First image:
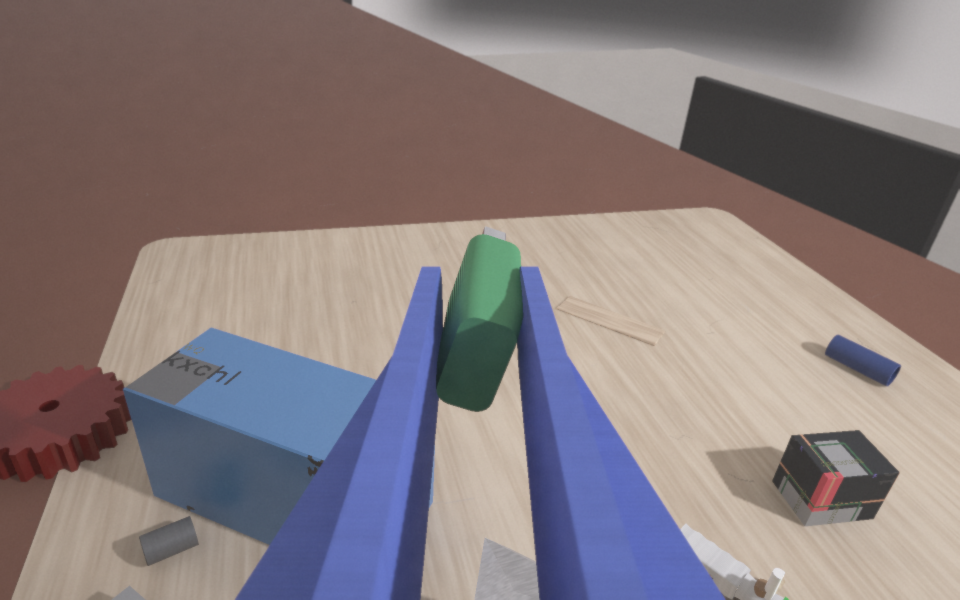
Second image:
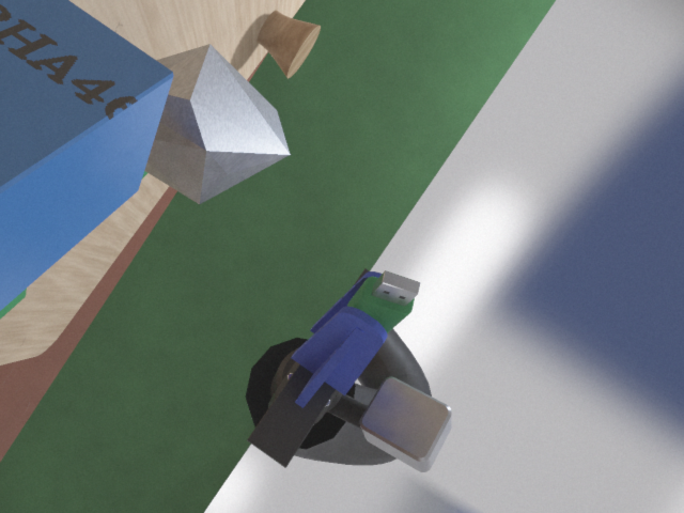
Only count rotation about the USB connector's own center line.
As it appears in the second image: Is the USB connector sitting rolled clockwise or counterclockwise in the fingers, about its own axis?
counterclockwise
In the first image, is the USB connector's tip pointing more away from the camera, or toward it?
away
